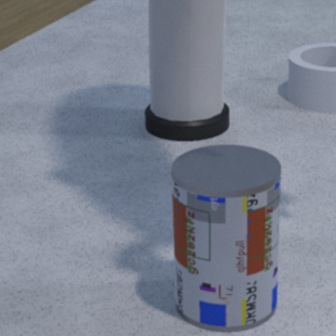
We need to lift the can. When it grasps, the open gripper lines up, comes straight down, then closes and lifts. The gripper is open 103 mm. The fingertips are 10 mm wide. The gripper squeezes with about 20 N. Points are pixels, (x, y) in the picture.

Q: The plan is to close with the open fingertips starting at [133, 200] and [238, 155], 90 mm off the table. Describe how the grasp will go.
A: It slips out as the fingers close.
